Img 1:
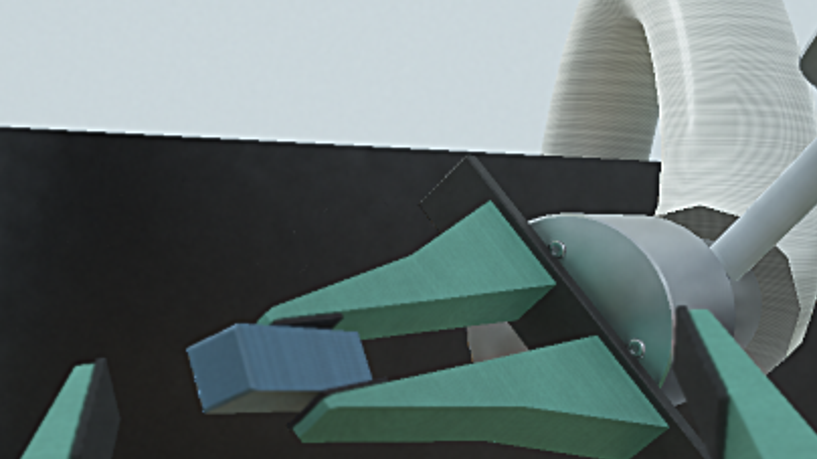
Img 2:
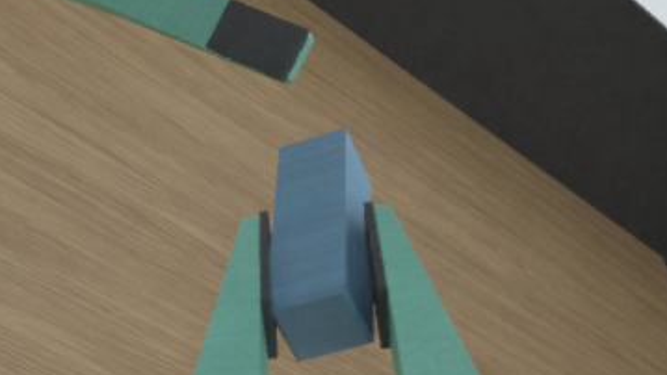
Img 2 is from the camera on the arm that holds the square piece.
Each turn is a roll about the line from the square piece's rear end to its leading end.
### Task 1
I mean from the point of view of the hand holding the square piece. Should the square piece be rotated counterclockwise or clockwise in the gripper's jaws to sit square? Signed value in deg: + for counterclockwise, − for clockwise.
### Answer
-17.4
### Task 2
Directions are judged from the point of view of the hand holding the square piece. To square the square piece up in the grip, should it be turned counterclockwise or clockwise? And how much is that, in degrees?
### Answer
clockwise, 17.4°
